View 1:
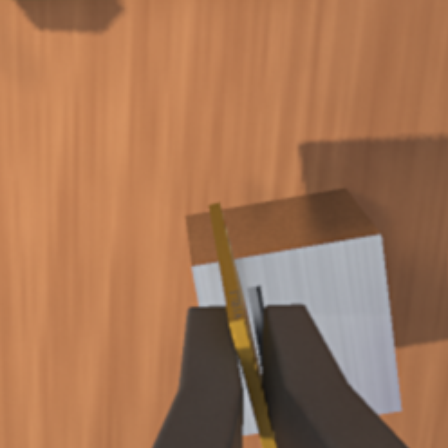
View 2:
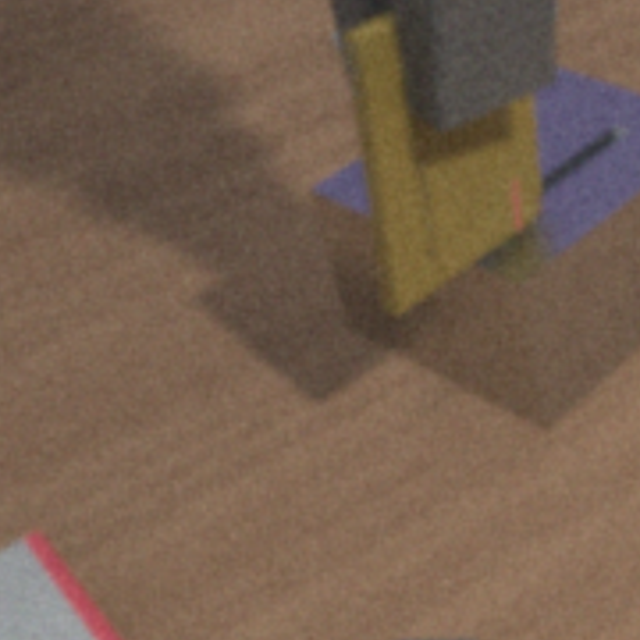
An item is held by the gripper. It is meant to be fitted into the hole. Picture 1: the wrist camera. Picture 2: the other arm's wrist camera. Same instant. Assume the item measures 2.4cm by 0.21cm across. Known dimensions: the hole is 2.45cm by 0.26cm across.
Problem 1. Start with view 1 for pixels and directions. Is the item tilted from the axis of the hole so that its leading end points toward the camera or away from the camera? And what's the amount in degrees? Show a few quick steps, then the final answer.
Leading end at [228, 259]
30 mm back along its center line: [253, 381]
If it were straight, that would be at [253, 365]
The difference has a component of 16.1 px away from the camera
At about 6.23 px/mm, that's 16.1 / 6.23 = 2.6 mm
Its back end leans asin(2.6 / 30) = 5° that way, so its leading end points toward the camera
Answer: Toward, 5 degrees

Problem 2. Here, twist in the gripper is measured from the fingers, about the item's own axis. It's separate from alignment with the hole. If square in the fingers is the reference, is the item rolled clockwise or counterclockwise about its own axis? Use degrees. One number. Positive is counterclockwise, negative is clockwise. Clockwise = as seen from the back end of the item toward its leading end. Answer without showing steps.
13

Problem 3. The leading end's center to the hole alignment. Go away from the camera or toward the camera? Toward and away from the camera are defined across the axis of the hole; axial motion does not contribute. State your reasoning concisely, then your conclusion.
View 1: leading end at [228, 259], hole at [263, 343]
View 2: leading end at [467, 260], hole at [559, 174]
Let g be the gap along the axis, d the offset away from view 1's camera, and s the offset to the right in view 1
s ≈ -2.4 mm
In view 1 it looks -15.2 mm out along the axis: 0.59 g + 0.81 d + 0.01 s = -15.2
In view 2 it looks -7.9 mm out along the axis: 0.84 g + 0.41 d + 0.37 s = -7.9
Solving: g = 1.2 mm, d = -19.6 mm
Answer: Away

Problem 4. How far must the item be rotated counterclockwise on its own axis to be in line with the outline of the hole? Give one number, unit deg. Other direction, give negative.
-4
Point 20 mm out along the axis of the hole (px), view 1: [284, 419]
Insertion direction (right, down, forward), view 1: [0.01, -0.23, 0.97]
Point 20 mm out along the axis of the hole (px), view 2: [536, 29]
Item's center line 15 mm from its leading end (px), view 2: [455, 142]
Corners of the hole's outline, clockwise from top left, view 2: [481, 221], [615, 125], [630, 130], [496, 228]
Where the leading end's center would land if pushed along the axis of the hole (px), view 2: [469, 268]
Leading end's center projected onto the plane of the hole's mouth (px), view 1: [227, 256]

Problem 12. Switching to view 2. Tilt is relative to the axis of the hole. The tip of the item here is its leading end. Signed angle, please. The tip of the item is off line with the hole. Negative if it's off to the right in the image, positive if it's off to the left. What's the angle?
4°

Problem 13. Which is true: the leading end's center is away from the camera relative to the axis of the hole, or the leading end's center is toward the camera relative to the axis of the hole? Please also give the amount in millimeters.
Toward, 15.5 mm
